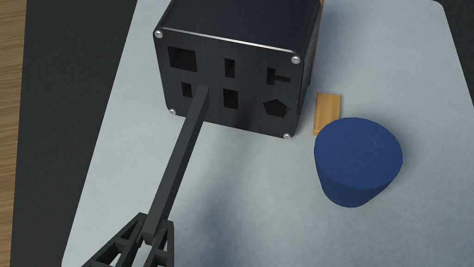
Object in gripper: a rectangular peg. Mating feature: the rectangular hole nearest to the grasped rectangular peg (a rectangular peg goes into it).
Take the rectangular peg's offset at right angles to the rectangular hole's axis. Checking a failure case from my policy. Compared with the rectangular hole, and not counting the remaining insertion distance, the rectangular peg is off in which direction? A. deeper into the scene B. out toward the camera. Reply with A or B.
B
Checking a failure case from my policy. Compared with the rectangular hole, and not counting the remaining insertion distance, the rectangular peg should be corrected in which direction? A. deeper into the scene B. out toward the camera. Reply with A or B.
A
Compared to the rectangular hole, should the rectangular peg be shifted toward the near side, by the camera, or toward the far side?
Toward the far side, 2 mm.
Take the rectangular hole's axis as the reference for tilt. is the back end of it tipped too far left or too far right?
right
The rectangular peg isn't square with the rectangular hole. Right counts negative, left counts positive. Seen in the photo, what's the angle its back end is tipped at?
-2.1°
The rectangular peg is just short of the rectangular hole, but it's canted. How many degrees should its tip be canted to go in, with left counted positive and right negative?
-2.1°
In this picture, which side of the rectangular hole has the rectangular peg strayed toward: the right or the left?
It has strayed toward the left.
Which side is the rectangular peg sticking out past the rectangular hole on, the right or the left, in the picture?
left
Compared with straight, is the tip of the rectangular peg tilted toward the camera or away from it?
The tip is tilted 2.2° toward the camera.
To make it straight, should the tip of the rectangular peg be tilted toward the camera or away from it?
The tip should be tilted 2.2° away from the camera.
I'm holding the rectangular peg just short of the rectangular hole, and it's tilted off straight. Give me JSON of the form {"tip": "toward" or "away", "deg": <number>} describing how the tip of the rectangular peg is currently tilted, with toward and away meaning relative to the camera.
{"tip": "toward", "deg": 2.2}
